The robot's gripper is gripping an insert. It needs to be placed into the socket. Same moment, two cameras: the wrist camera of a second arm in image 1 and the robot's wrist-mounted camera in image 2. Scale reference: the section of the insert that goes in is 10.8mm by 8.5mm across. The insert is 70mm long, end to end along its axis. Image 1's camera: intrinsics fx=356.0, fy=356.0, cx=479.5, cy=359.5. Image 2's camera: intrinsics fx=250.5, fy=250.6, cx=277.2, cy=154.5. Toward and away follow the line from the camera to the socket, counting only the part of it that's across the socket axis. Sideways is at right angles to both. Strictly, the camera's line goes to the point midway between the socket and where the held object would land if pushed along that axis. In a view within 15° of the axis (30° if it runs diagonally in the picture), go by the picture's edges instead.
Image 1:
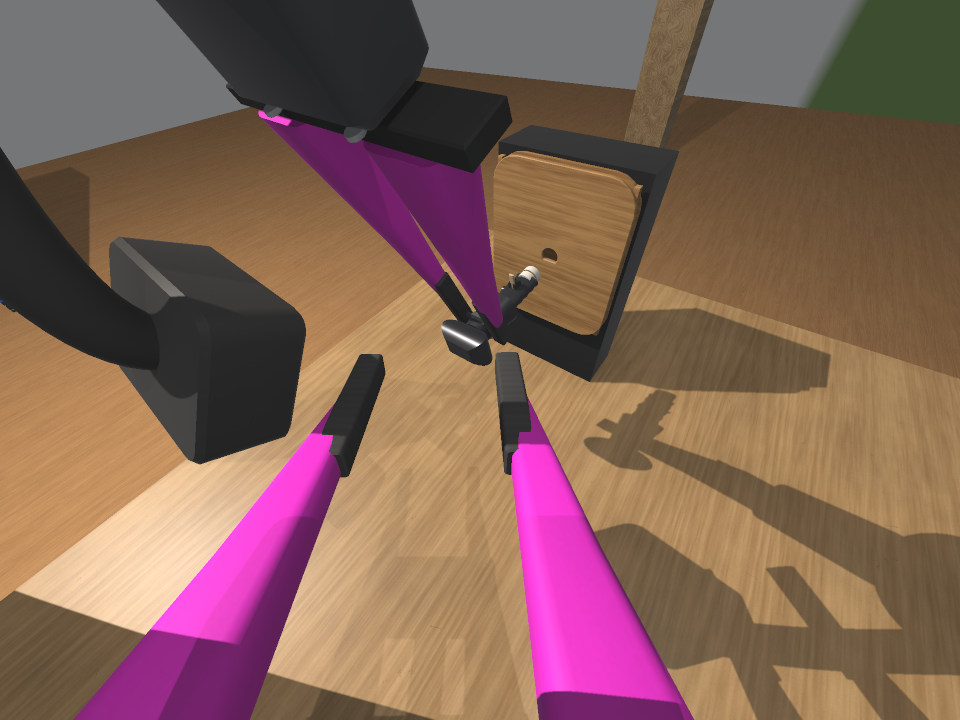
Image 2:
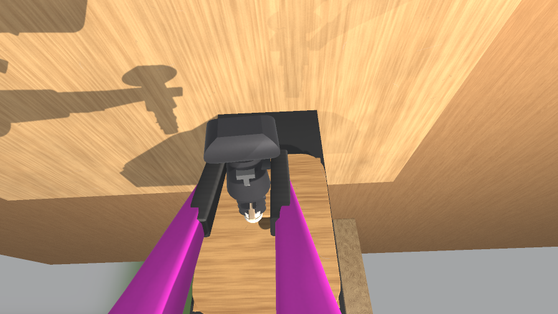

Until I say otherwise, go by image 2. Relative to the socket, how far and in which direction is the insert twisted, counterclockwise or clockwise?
It's twisted 6° counterclockwise.
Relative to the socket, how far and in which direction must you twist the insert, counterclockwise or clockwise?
Twist it 6° clockwise.
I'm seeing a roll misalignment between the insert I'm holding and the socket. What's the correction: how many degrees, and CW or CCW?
6° CW
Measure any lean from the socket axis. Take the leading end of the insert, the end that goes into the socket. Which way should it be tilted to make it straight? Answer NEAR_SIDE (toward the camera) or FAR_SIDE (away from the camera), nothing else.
FAR_SIDE
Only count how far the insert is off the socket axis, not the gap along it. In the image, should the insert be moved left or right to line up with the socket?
Right
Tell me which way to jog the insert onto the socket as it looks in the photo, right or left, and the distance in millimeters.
Right, 6.3 millimeters
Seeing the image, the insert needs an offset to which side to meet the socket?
The right
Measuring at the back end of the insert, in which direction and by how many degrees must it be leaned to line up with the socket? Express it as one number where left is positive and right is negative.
+5°
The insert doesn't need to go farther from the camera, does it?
Yes, it does.
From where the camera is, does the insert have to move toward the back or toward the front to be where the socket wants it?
back
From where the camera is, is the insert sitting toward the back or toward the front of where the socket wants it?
front
